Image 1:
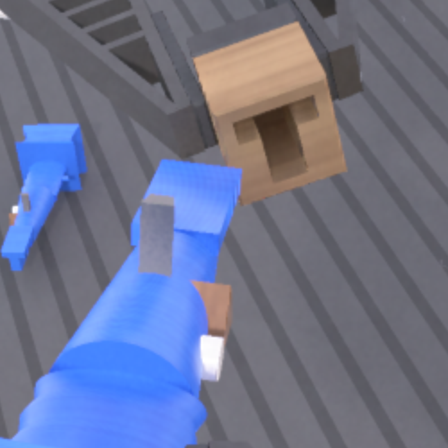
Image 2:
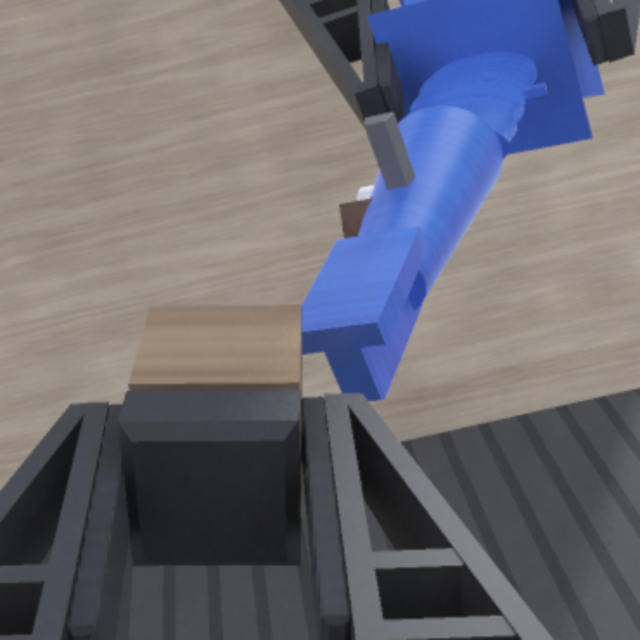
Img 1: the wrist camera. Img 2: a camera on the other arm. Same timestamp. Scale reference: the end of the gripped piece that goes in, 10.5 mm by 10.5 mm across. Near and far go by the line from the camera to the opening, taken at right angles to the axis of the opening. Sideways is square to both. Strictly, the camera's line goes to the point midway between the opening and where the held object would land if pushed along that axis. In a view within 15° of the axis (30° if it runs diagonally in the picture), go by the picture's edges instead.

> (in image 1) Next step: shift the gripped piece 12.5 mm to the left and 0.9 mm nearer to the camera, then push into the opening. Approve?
No. That move goes the wrong way. Swing the gripped piece's back end 17° to the right and 12° further from the camera, pivoting on its tip. Turn it 19° anticlockwise, as seen from its back end. Shift the gripped piece 12.5 mm to the right and 0.9 mm nearer to the camera. Then guide it straight in.
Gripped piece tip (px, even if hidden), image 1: x=200, y=198
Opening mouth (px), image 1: x=282, y=144
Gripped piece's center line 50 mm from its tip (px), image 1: x=112, y=421
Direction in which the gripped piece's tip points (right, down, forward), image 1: [0.24, -0.58, 0.78]
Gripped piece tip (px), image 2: x=348, y=365
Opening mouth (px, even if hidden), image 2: x=229, y=370
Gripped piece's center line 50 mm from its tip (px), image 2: x=449, y=144
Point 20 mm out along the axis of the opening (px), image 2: x=240, y=289
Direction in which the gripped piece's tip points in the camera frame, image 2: [-0.31, 0.61, -0.73]
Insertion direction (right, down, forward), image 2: [-0.02, 0.48, -0.88]
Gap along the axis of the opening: 3.6 mm
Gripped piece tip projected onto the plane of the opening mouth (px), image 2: x=349, y=382
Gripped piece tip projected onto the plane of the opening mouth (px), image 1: x=195, y=184
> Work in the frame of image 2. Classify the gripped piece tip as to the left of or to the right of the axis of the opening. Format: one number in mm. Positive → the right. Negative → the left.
12.5
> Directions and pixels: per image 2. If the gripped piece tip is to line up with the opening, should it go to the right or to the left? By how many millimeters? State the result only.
Left, 12.5 mm
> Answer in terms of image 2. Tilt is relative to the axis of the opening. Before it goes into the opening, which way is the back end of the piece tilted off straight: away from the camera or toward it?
The back end is tilted 12° toward the camera.
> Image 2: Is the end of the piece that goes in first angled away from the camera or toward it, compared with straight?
away
